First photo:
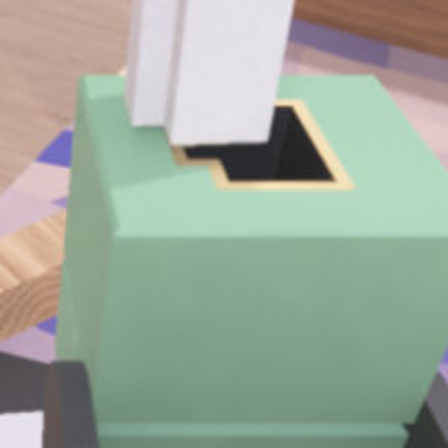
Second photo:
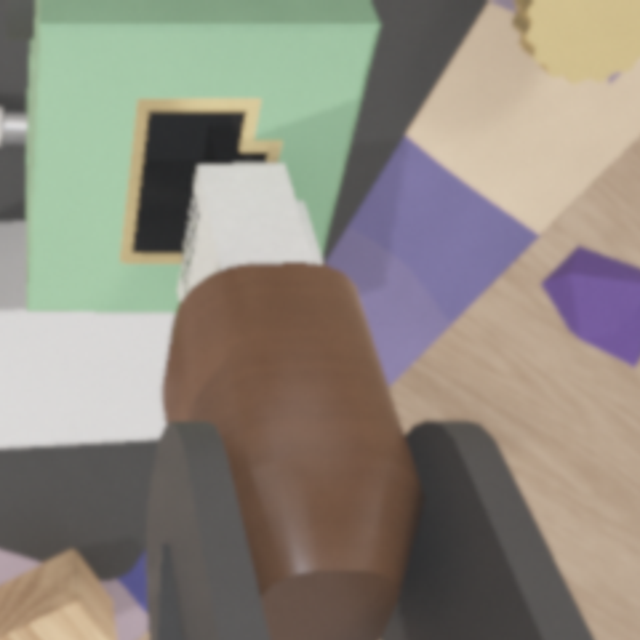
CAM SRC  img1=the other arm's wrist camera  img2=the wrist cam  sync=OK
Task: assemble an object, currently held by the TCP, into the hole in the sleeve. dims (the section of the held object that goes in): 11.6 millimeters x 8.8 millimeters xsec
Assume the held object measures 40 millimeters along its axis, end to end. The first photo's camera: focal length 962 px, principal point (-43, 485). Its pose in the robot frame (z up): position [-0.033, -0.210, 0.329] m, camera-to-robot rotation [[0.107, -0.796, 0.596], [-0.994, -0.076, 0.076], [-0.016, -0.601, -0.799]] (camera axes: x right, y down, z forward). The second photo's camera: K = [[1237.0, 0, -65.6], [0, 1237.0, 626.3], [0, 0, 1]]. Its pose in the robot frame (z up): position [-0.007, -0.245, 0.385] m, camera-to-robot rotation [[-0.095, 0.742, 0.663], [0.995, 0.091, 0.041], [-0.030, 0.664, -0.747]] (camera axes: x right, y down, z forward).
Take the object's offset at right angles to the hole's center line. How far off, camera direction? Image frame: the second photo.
4 mm too far from the camera.

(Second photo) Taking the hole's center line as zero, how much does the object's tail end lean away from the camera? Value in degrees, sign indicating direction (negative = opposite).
+3

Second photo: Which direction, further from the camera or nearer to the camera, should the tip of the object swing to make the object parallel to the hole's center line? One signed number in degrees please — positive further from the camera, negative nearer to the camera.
+3

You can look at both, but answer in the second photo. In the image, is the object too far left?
No

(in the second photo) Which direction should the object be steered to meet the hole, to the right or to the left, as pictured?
It should be steered to the left.

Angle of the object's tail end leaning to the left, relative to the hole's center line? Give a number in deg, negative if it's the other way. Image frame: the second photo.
-1

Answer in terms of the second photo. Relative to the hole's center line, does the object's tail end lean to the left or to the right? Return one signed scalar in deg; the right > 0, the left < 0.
+1
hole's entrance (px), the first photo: (262, 141)
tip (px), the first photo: (202, 113)
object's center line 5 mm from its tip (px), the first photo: (212, 42)
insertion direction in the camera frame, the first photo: [0.00, 0.71, 0.70]
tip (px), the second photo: (228, 228)
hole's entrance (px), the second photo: (186, 185)
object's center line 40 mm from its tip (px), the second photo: (318, 617)
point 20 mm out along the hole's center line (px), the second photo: (211, 341)
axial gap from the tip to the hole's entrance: 1 mm
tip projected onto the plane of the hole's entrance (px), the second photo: (227, 223)
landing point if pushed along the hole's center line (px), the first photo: (201, 121)

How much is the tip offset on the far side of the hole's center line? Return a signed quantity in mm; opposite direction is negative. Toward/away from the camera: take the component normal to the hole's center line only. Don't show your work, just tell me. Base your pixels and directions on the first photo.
+2

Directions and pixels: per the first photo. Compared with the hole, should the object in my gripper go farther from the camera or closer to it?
It should go closer to the camera.
